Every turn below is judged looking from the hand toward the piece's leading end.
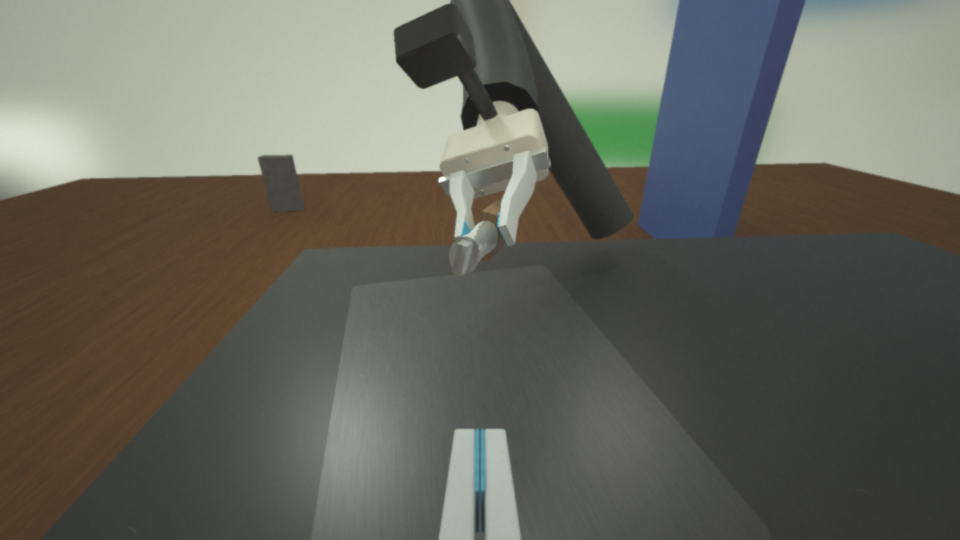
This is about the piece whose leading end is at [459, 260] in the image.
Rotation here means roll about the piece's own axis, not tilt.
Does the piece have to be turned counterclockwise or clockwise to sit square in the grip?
clockwise
